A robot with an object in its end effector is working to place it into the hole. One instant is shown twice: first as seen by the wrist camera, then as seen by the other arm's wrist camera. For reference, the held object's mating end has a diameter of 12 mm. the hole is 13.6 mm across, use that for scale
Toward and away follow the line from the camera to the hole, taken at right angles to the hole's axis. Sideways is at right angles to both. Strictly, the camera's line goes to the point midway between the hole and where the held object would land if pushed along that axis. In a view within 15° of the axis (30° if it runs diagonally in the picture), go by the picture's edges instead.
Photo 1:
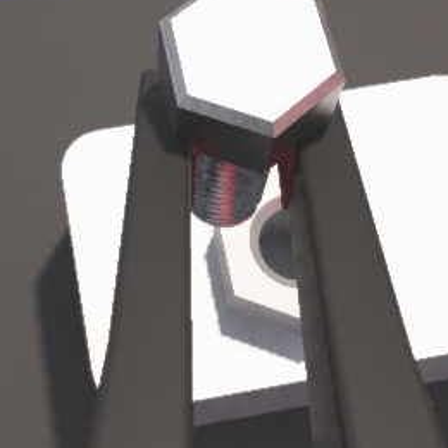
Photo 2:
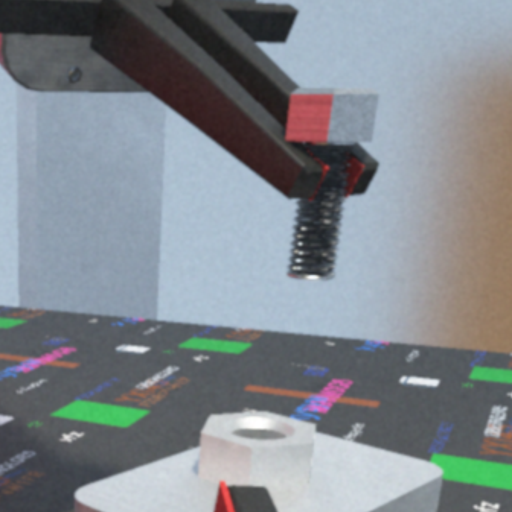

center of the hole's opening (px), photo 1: (297, 240)
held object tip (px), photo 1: (222, 191)
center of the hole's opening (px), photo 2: (259, 428)
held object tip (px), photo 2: (310, 276)
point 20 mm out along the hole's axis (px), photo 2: (265, 350)
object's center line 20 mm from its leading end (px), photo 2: (321, 192)
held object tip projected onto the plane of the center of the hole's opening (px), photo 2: (296, 414)
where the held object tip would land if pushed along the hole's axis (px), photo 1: (206, 258)
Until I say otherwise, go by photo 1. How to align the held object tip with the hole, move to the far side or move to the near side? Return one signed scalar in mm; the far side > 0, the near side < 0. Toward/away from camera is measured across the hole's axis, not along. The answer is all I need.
9.4
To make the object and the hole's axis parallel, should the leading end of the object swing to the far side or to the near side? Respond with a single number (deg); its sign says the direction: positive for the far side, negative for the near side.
2.4
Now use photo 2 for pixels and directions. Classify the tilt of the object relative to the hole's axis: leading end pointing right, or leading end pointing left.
left
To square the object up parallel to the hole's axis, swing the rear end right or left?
left
